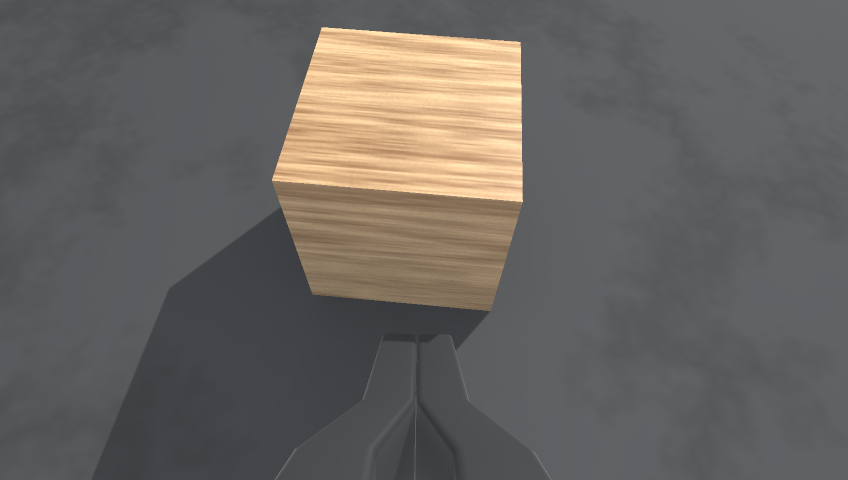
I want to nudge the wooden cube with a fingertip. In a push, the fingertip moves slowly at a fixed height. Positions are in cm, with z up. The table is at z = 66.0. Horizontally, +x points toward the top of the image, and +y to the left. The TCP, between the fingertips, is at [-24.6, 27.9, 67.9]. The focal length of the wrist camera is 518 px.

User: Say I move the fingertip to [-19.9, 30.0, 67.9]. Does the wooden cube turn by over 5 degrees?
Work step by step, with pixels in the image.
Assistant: The push goes from [416, 371] to [339, 195].
In the image, it goes mostly up.
The center of mass is at [410, 175]. Projected to the push's height, it's at [410, 189].
The push's line passes left of the center of mass.
Pushing up, left of the center of mass, turns it clockwise.
Answer: Yes.
